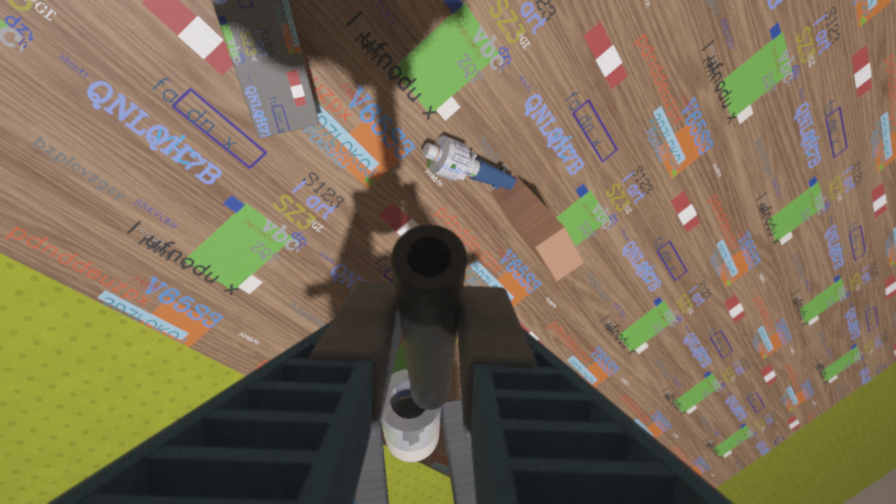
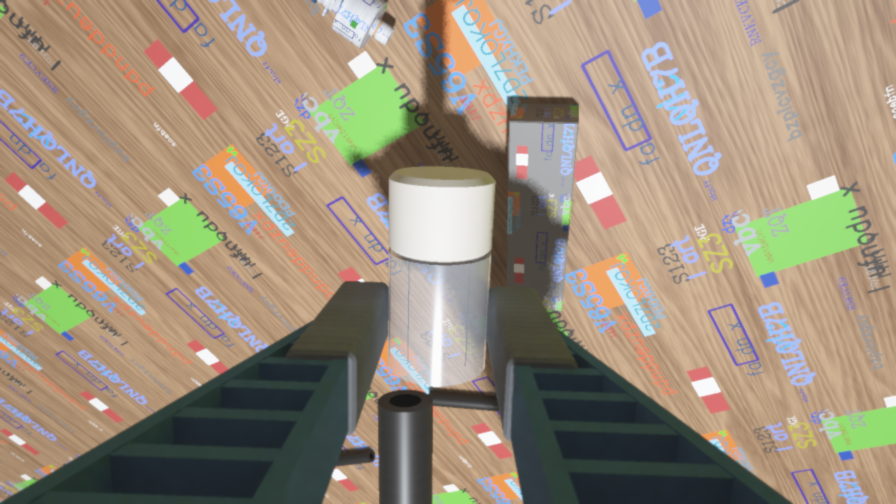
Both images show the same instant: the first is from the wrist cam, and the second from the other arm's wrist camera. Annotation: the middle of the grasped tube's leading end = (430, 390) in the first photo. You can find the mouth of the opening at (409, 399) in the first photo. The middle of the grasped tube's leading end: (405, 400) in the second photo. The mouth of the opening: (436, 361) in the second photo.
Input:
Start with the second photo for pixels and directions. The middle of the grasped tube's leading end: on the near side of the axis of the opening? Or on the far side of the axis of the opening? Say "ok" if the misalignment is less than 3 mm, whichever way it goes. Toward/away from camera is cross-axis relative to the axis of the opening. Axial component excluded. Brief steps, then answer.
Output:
The second photo: tip at (405, 400), opening at (436, 361)
The first photo: tip at (430, 390), opening at (409, 399)
Let g be the gap along the axis, d the offset away from the second photo's camera, and s the offset to the right in the second photo
s ≈ -6.5 mm
In the second photo it looks 8.3 mm out along the axis: 0.89 g - 0.46 d - 0.01 s = 8.3
In the first photo it looks 2.1 mm out along the axis: 0.32 g + 0.95 d - 0.01 s = 2.1
Solving: g = 8.8 mm, d = -0.8 mm
Answer: ok
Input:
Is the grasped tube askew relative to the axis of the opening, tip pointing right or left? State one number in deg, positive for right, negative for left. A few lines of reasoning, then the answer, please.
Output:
Tip at (405, 400)
20 mm back along its center line: (405, 486)
If it were straight, that would be at (404, 479)
The difference has a component of 1.9 px right
At about 4.51 px/mm, that's 1.9 / 4.51 = 0.4 mm
Its back end leans asin(0.4 / 20) = 1° that way, so its tip points left
Answer: -1
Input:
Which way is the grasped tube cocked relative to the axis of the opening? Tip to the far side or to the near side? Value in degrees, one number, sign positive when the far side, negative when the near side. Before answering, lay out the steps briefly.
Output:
Tip at (405, 400)
20 mm back along its center line: (405, 486)
If it were straight, that would be at (404, 479)
The difference has a component of 7.7 px to the near side
At about 3.05 px/mm, that's 7.7 / 3.05 = 2.5 mm
Its back end leans asin(2.5 / 20) = 7° that way, so its tip points to the far side
Answer: +7
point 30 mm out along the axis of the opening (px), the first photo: (407, 363)
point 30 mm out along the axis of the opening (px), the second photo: (433, 481)
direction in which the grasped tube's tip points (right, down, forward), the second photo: [0.01, -0.99, -0.15]
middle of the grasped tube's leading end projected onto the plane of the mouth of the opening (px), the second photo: (405, 363)
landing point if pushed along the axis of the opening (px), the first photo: (430, 400)
